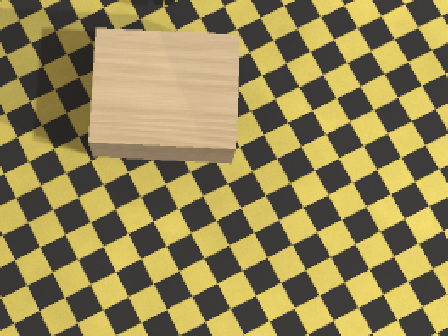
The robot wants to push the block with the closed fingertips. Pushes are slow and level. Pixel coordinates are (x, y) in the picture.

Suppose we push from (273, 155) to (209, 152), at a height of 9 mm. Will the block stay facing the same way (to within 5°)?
No.
